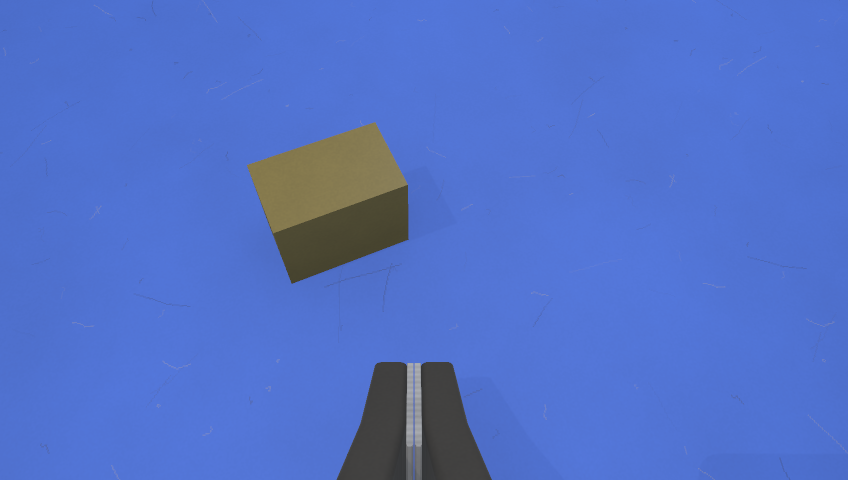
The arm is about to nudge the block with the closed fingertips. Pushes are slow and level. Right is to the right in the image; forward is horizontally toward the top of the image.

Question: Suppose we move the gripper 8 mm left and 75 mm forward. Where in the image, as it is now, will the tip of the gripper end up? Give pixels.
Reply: (389, 158)

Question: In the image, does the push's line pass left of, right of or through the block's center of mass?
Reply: Right of it

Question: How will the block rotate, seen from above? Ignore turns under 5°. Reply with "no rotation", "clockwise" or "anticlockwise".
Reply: anticlockwise

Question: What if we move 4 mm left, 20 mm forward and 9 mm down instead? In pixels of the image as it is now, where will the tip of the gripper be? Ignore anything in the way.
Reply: (400, 339)

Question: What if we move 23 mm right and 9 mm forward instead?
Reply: (502, 366)

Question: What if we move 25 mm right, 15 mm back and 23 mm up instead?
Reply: (534, 439)

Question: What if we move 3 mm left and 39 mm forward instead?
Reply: (403, 263)
